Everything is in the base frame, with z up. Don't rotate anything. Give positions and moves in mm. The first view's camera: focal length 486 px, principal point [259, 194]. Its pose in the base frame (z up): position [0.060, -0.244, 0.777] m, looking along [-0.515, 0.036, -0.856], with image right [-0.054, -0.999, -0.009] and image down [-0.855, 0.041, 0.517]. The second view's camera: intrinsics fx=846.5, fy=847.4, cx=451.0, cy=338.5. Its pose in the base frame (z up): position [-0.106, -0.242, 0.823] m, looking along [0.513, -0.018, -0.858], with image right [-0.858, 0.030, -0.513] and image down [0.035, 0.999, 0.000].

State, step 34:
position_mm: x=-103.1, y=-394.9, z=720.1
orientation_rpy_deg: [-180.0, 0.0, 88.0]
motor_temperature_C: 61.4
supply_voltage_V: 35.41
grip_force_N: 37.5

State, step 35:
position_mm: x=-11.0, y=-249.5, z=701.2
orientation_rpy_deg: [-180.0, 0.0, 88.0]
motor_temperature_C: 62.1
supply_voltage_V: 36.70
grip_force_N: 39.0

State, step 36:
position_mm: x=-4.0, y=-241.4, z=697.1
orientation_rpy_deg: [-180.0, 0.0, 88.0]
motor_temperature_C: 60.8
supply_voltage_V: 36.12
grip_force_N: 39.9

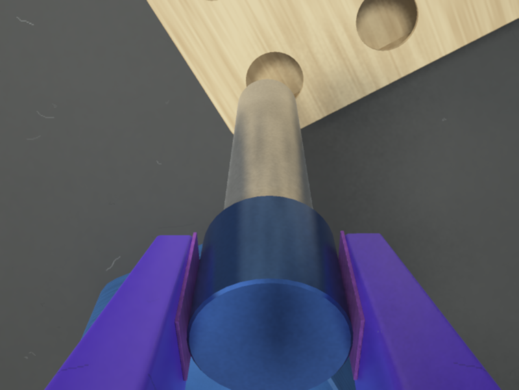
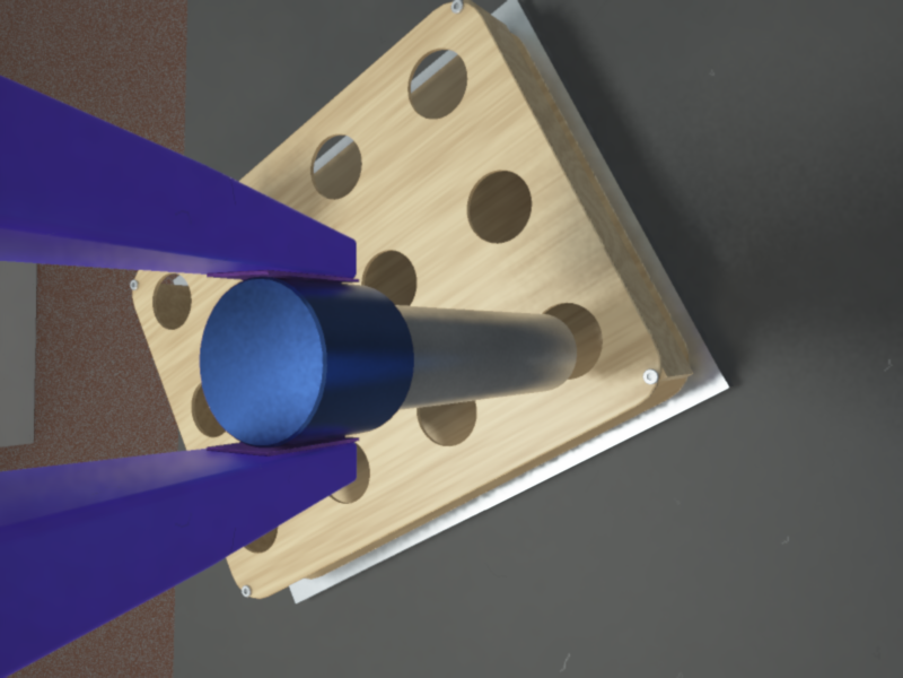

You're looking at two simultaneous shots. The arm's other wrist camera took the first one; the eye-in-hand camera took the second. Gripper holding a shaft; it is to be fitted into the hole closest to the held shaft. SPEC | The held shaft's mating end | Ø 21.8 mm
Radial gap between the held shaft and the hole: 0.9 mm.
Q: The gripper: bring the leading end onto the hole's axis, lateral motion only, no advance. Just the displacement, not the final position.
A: x=2.3, y=-3.3, z=0.0

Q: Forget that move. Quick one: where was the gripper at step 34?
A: x=-103.1, y=-394.9, z=720.1
